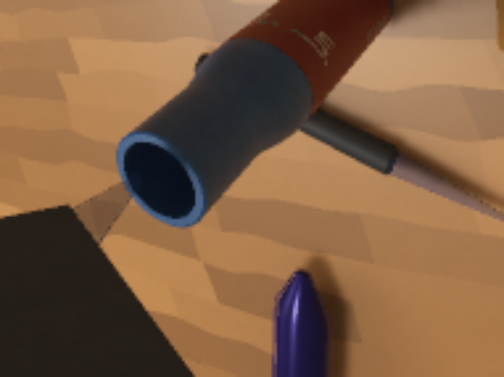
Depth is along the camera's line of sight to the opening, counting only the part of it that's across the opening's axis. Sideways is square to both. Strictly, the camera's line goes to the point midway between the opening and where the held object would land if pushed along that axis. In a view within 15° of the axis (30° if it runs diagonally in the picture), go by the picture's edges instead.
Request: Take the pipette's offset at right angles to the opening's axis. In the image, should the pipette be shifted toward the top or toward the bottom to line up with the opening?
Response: Toward the bottom

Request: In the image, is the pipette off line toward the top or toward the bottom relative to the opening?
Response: Toward the top

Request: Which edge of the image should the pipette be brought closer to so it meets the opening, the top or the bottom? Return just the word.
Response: bottom
